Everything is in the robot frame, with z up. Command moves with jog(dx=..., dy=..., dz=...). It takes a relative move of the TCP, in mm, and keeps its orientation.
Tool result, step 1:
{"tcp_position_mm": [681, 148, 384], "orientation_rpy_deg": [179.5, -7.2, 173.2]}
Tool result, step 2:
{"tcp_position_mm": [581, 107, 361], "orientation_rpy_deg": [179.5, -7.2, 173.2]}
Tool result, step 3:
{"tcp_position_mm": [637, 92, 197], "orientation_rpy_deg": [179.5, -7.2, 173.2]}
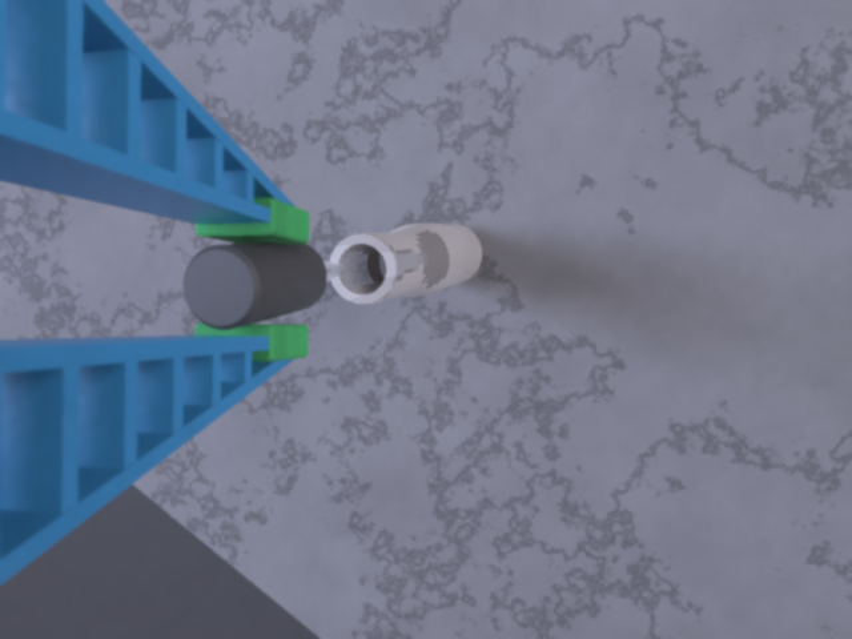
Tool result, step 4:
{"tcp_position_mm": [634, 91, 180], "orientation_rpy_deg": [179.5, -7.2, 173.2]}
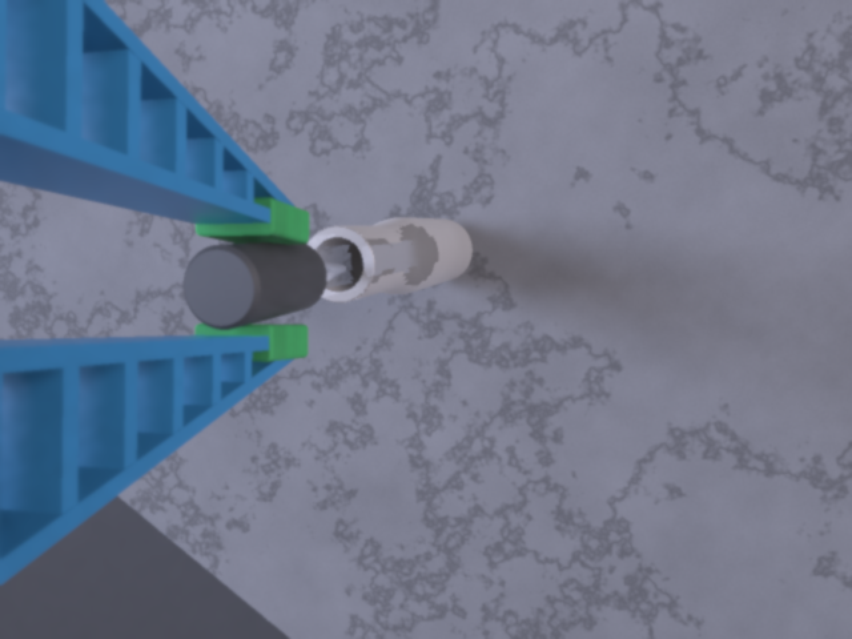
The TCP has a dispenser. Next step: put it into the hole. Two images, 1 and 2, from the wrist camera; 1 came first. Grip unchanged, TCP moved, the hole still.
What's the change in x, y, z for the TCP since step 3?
[-3, -1, -17]
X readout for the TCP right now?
634 mm
